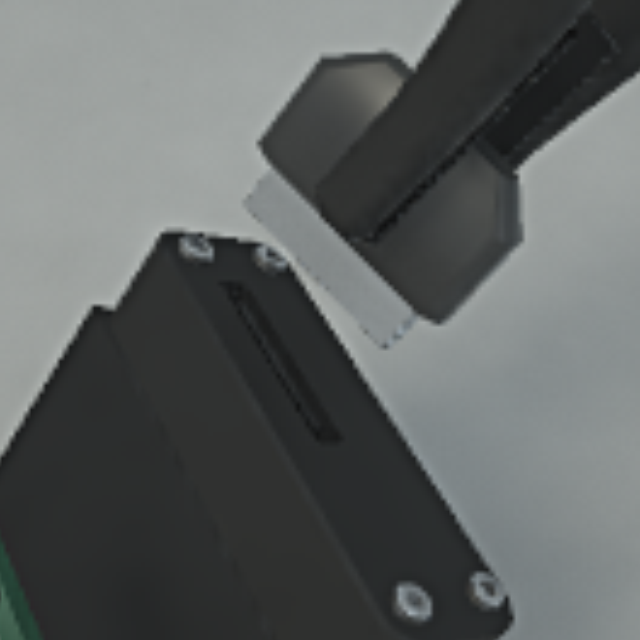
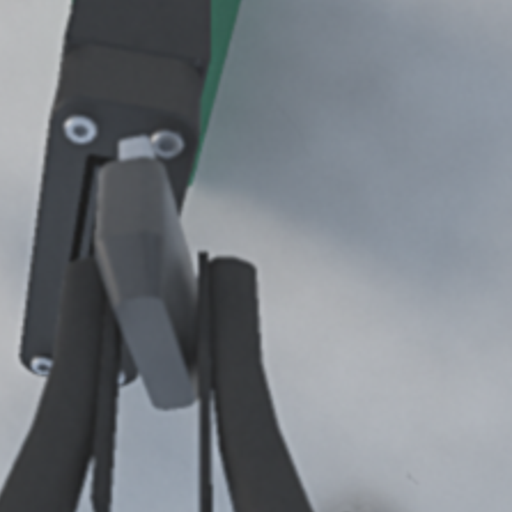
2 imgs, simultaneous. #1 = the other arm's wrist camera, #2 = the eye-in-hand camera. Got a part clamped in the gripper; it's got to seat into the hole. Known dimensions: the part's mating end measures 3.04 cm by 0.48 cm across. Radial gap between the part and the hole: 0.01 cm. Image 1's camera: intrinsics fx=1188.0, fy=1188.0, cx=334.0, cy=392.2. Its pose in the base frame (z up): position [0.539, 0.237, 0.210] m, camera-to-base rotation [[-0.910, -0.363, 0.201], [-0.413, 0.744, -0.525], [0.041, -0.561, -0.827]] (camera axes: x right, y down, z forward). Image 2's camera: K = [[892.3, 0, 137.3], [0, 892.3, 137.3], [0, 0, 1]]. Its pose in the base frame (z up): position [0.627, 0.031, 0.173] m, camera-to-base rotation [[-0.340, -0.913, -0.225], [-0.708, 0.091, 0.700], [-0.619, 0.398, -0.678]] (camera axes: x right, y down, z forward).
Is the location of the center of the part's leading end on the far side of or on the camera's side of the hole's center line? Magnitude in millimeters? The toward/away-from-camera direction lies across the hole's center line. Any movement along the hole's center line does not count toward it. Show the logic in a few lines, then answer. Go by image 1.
Image 1: leading end at (318, 273), hole at (280, 359)
Image 2: leading end at (155, 207), hole at (90, 221)
Let g be the gap along the axis, d the offset away from image 1's camera, and s the offset to the right in image 1
s ≈ -2.9 mm
In image 1 it looks 13.4 mm out along the axis: 0.86 g + 0.52 d + 0.01 s = 13.4
In image 2 it looks -4.1 mm out along the axis: 0.68 g - 0.45 d + 0.58 s = -4.1
Solving: g = 6.5 mm, d = 15.1 mm
So: 15.1 mm to the far side
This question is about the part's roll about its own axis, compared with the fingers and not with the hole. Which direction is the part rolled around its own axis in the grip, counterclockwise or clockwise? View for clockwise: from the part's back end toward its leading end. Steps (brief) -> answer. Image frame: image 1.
Across its leading end, its midline runs from (248, 201) to (389, 347)
Square in the fingers, that would run from (258, 200) to (380, 350)
So it's rolled about 10° counterclockwise
So: Counterclockwise
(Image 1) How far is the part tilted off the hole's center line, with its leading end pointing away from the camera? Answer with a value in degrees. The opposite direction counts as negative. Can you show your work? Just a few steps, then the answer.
If it were straight, the part would be seen about 63° from end-on
It's seen about 66° from end-on
Its back end leans 66 - 63 = 3° away from the camera, so its leading end points towards the camera
So: -3
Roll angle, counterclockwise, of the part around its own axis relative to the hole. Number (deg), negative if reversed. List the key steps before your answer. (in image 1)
Across its leading end, its midline runs from (248, 201) to (389, 347)
Matched to the hole, that would run from (272, 203) to (367, 350)
So it's rolled about 23° counterclockwise
So: 23
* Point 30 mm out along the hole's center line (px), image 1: (403, 195)
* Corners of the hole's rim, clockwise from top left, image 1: (219, 280), (246, 283), (345, 443), (318, 444)
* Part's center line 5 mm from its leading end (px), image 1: (338, 249)
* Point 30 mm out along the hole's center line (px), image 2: (67, 355)
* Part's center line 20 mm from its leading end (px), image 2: (156, 300)
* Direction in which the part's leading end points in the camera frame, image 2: [0.01, -0.63, 0.78]
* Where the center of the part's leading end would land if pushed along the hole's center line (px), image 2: (157, 182)
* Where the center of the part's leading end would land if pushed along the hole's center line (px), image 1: (295, 304)
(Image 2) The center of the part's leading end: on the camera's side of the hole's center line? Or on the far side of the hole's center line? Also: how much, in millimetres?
11.1 mm to the camera's side
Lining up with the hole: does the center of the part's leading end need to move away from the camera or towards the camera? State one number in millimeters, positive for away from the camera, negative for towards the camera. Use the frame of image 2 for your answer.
11.1
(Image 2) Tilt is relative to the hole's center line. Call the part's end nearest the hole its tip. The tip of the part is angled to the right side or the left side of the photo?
It is angled to the left side.
